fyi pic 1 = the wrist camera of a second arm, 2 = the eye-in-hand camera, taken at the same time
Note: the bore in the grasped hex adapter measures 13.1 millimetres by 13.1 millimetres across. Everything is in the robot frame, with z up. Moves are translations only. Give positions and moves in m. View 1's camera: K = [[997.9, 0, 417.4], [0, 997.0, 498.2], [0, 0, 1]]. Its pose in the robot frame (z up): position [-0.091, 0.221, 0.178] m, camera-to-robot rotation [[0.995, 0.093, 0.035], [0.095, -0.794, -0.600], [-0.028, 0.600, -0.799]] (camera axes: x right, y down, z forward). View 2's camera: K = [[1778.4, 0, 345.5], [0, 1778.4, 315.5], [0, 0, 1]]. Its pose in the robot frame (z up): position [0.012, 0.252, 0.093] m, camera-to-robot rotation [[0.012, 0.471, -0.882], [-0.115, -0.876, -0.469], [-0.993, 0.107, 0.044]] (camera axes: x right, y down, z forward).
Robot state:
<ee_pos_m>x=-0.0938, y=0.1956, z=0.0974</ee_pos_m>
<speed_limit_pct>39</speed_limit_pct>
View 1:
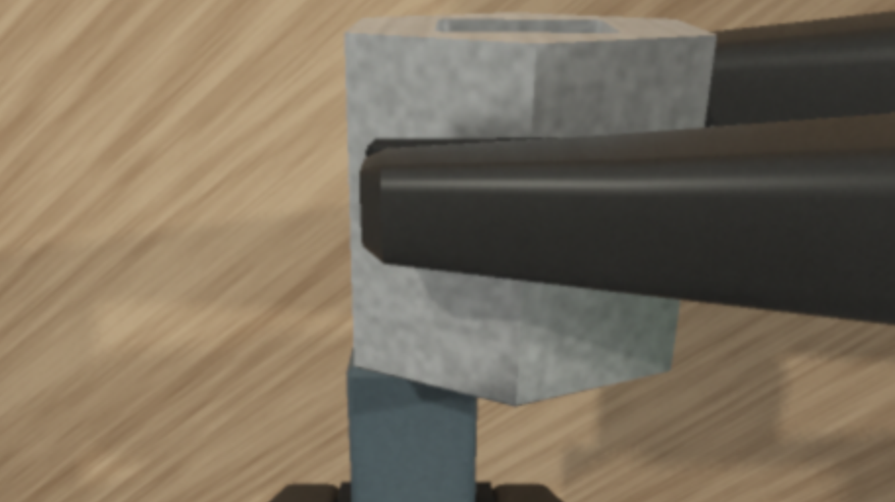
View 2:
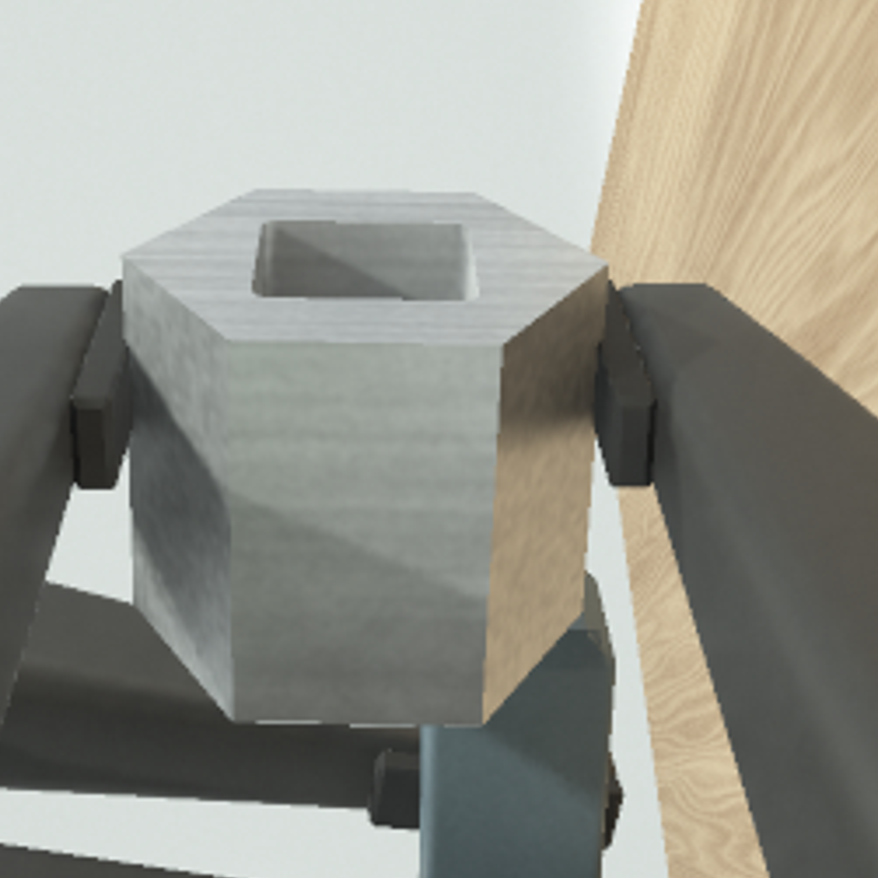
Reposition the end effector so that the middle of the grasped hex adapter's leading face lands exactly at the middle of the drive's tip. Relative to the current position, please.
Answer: x=-0.0080, y=-0.0061, z=-0.0109
